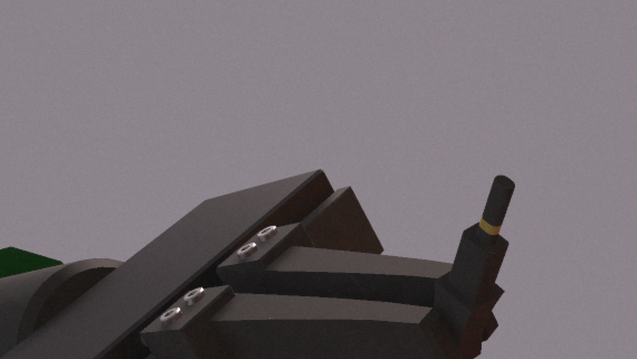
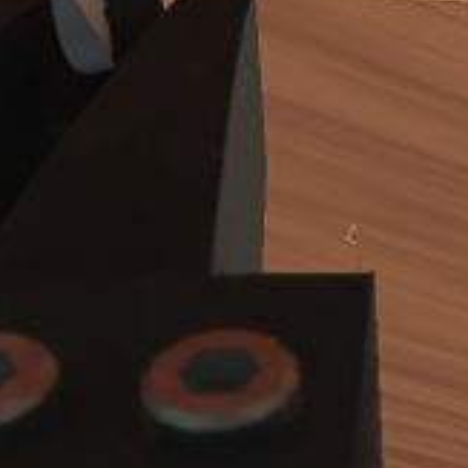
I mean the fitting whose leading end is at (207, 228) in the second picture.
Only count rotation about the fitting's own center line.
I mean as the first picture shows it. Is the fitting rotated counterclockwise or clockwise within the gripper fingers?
clockwise
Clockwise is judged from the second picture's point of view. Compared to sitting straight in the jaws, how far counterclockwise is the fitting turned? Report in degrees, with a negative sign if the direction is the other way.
15
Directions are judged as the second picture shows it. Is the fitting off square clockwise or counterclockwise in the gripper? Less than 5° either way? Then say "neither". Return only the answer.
counterclockwise
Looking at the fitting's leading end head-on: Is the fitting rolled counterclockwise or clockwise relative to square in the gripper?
clockwise
